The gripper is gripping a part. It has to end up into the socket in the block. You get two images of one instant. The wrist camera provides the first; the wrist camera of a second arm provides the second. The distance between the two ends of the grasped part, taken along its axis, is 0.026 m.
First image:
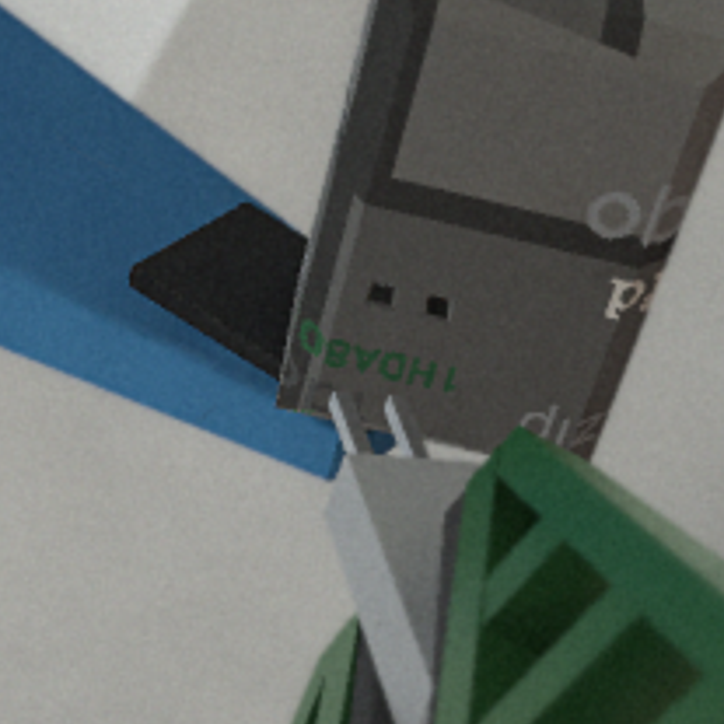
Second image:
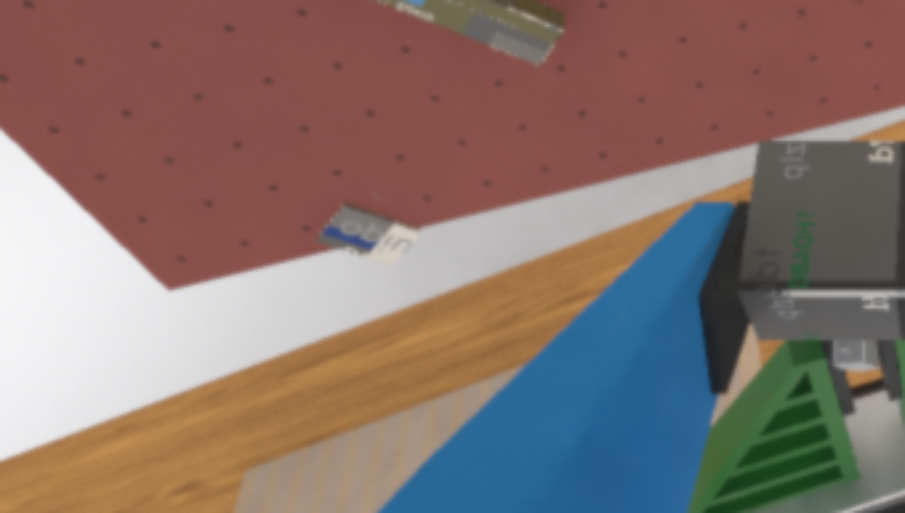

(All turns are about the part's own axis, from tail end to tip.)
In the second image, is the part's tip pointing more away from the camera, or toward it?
Toward
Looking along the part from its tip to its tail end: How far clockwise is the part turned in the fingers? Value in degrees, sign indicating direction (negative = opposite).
13
